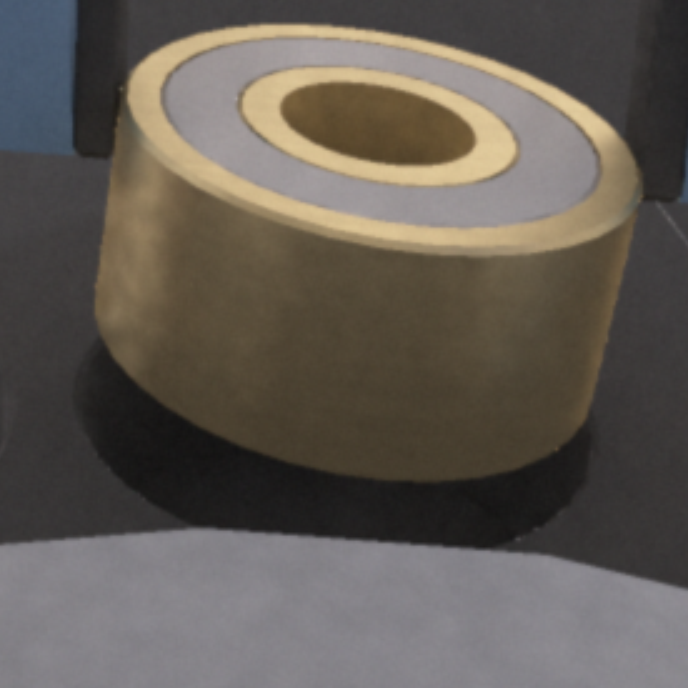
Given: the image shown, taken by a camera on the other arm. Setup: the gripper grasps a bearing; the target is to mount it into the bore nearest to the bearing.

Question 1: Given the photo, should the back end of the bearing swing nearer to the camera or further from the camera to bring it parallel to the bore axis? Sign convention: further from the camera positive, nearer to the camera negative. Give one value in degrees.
+0.1
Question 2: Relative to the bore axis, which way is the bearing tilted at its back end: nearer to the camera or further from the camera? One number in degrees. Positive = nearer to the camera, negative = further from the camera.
+0.1
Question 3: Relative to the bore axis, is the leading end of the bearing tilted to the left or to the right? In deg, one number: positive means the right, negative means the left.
-5.6
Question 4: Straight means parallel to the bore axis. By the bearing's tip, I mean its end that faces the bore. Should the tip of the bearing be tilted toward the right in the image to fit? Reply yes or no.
yes
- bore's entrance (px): [329, 401]
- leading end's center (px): [338, 331]
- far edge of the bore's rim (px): [338, 282]
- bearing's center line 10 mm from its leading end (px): [371, 153]
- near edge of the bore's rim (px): [319, 554]
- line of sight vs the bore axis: 58.2 degrees
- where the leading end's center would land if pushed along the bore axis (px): [333, 405]
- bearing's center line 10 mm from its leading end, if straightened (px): [351, 151]
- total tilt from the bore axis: 5.6 degrees
